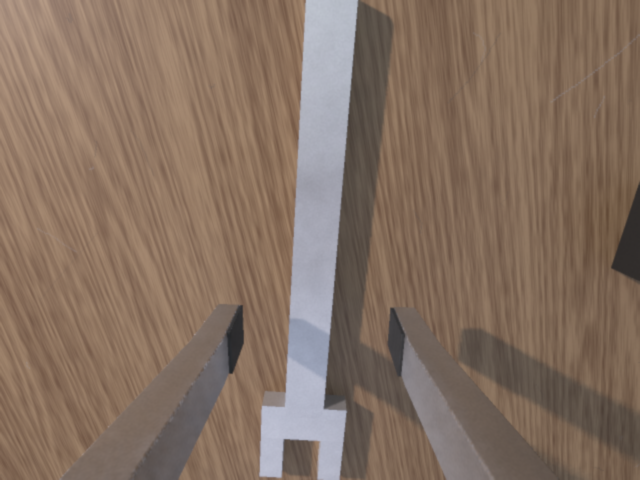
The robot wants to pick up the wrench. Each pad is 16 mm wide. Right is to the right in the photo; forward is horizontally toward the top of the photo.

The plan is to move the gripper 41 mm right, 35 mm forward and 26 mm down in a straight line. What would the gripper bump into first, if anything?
The wrench
